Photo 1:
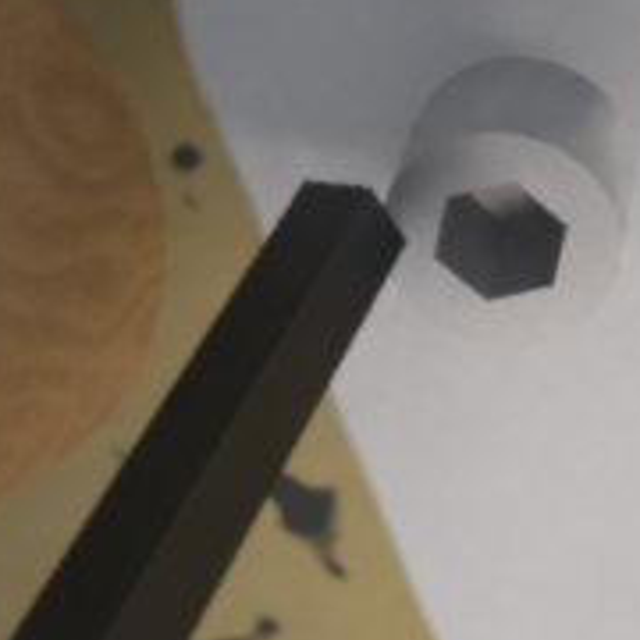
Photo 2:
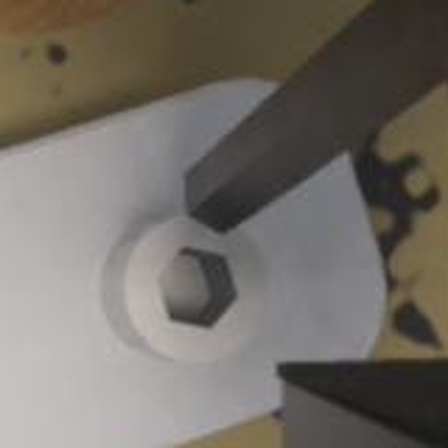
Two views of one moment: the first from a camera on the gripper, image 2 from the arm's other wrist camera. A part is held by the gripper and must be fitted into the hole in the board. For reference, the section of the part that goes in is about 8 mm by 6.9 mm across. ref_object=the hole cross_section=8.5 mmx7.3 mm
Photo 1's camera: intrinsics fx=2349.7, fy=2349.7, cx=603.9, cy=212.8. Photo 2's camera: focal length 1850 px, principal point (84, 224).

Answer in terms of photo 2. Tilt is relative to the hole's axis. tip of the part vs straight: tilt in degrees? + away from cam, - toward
+2°

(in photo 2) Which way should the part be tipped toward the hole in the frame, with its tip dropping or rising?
rising

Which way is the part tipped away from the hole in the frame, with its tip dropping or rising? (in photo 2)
dropping

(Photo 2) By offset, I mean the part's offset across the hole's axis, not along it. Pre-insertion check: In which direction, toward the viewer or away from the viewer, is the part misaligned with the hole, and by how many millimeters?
Away from the viewer, 2.8 mm

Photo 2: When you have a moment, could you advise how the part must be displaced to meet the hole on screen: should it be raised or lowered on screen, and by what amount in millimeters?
Lowered, 8.5 mm

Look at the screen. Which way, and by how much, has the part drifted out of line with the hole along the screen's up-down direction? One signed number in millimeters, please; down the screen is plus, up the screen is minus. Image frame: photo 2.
-8.5 mm

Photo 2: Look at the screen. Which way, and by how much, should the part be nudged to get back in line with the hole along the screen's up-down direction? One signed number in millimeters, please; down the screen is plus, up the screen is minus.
+8.5 mm

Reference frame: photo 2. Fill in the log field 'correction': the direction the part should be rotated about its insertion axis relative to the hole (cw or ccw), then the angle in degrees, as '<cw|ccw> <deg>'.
ccw 17

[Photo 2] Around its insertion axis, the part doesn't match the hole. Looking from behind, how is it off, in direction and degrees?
Clockwise by 17°
